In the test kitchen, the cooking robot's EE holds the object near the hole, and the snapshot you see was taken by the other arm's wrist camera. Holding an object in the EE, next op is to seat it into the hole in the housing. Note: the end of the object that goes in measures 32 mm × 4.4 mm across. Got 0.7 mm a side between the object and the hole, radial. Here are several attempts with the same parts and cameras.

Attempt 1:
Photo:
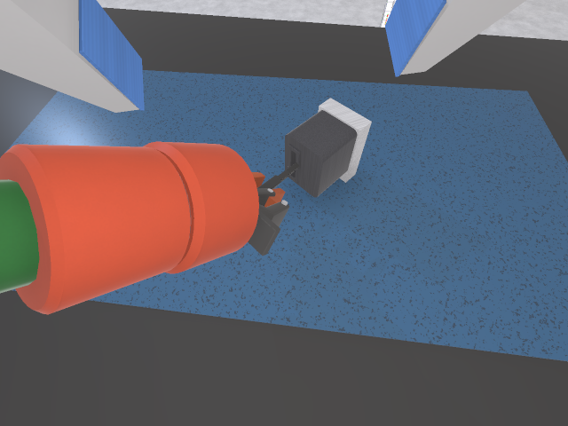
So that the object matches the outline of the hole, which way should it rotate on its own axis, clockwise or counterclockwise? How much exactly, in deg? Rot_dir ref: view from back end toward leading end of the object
27 degrees counterclockwise

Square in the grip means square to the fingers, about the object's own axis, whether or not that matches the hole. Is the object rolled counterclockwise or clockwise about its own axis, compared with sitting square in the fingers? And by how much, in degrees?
27 degrees clockwise

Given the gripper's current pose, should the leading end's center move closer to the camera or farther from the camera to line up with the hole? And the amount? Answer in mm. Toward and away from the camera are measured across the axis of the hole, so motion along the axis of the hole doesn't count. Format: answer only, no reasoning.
4 mm farther

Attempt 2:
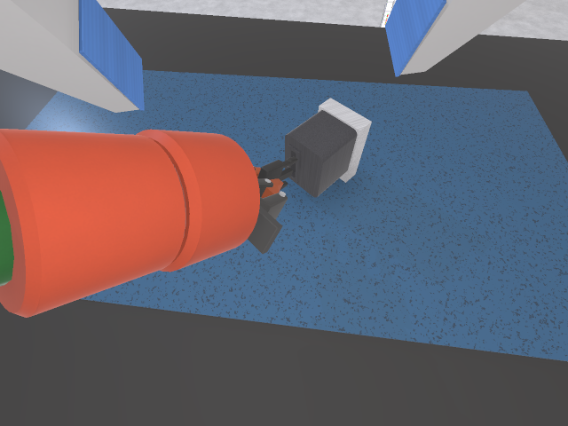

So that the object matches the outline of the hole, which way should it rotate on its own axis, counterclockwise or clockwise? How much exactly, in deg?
2 degrees counterclockwise

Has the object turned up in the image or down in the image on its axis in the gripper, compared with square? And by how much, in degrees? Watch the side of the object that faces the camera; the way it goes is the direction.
1 degree up

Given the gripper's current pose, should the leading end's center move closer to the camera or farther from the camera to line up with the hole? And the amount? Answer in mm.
4 mm farther

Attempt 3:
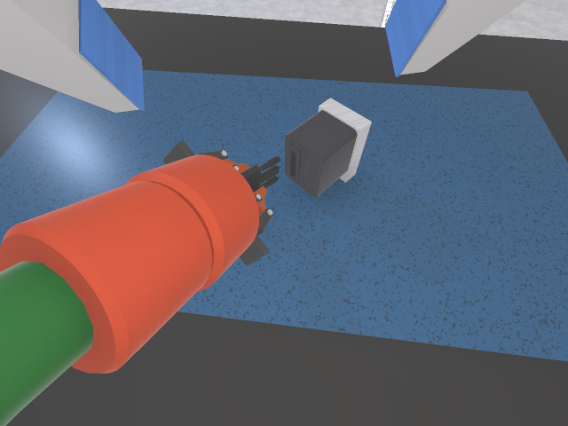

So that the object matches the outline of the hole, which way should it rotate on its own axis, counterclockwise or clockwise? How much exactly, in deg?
1 degree counterclockwise

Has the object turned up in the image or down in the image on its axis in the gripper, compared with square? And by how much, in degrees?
28 degrees up

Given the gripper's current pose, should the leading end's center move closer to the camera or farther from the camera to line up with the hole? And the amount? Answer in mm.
6 mm closer
